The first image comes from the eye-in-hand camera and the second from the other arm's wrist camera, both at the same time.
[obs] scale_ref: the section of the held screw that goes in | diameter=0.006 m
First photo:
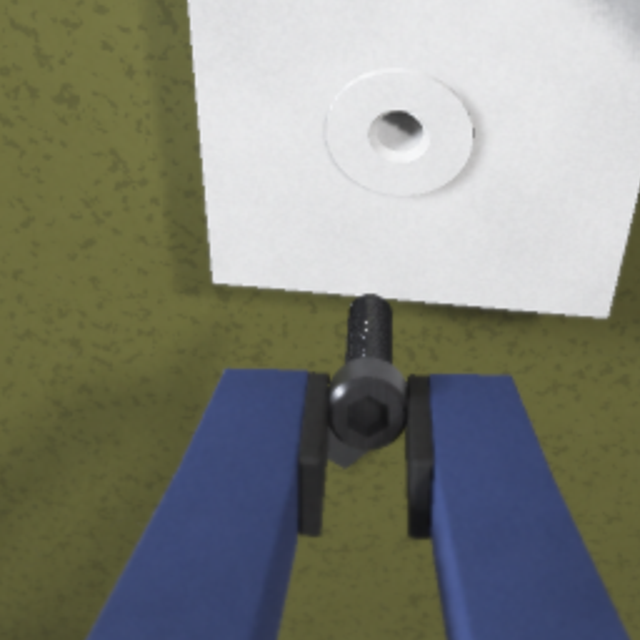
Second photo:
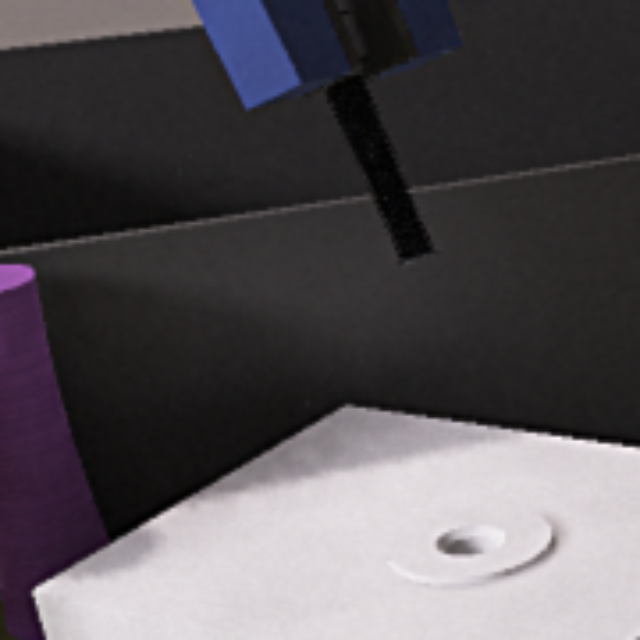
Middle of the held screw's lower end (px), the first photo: (370, 313)
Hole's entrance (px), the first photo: (399, 136)
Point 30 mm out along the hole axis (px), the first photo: (381, 266)
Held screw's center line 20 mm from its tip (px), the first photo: (368, 375)
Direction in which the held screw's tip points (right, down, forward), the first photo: [0.00, -0.47, 0.88]
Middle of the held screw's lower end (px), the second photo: (419, 259)
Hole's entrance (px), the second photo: (470, 540)
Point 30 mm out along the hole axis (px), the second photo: (438, 335)
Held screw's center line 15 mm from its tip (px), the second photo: (371, 146)
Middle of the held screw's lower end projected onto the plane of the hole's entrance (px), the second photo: (463, 541)
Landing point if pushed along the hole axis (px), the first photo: (394, 132)
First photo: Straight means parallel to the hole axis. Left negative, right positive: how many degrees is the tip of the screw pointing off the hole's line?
-2°
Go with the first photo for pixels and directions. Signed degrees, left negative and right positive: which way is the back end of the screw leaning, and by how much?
+2°
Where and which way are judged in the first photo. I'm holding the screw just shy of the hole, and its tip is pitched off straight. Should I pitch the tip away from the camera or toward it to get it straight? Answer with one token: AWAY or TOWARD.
TOWARD
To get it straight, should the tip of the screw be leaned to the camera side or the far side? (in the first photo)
Lean it 22° to the camera side.
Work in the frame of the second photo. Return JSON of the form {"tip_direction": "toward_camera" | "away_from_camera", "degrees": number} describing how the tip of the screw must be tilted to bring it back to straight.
{"tip_direction": "away_from_camera", "degrees": 17}
